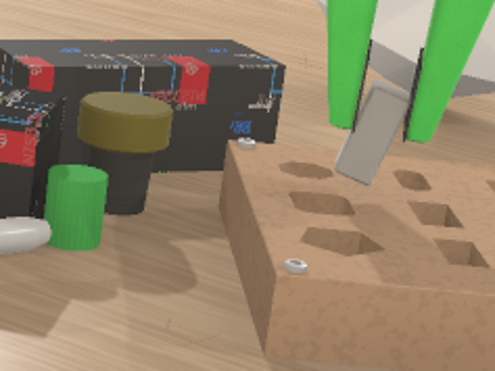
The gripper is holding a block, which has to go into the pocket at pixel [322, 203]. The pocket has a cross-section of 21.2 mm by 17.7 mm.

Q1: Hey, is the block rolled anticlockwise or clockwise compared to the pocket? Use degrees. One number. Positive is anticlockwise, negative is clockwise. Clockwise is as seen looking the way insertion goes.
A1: -12
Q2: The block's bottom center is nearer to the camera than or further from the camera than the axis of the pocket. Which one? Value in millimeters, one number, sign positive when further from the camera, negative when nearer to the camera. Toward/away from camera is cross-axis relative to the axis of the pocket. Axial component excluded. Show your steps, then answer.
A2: Bottom at (351, 174), pocket at (322, 203)
Gap along the axis ≈ 7.2 mm
Pushed straight in, it lands at (348, 197)
Its miss has a component of 10.3 px further from the camera
Scale that way ≈ 0.94 px/mm
Offset = 10.3 / 0.94 = 11.0 mm
Final answer: 11.0
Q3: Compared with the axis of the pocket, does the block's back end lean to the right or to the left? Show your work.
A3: Bottom at (351, 174)
20 mm back along its center line: (381, 114)
If it were straight, that would be at (362, 109)
The difference has a component of 19.2 px to the right
At about 3.46 px/mm, that's 19.2 / 3.46 = 5.5 mm
Its back end leans asin(5.5 / 20) = 16° that way, so its bottom points to the left
Final answer: Right
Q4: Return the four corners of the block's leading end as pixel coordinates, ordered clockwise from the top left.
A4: (336, 162), (368, 176), (367, 186), (335, 172)
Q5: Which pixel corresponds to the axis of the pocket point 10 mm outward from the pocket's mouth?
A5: (327, 171)
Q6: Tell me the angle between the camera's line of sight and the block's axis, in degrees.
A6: 78 deg
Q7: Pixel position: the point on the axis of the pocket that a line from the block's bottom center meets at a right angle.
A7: (325, 180)
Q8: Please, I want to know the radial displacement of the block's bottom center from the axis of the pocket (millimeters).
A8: 13.0 mm
